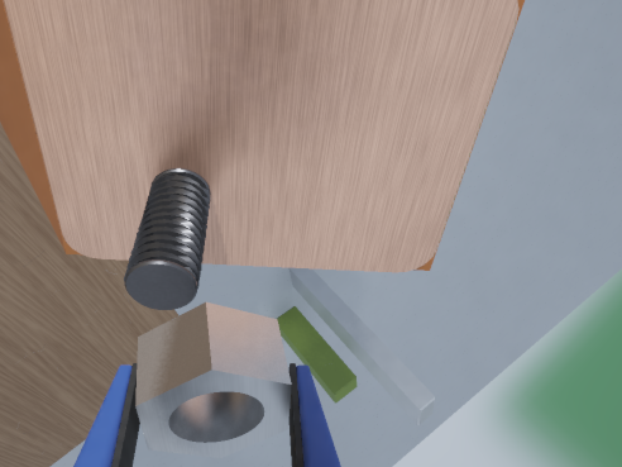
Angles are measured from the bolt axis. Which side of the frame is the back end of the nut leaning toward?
Right
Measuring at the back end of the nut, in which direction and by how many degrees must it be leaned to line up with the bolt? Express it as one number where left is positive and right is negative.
+10°
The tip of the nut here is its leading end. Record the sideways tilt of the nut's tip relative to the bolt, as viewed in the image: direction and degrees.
Left, 10°
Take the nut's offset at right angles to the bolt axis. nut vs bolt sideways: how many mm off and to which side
11.9 mm, right
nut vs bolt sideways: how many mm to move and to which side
11.9 mm, left
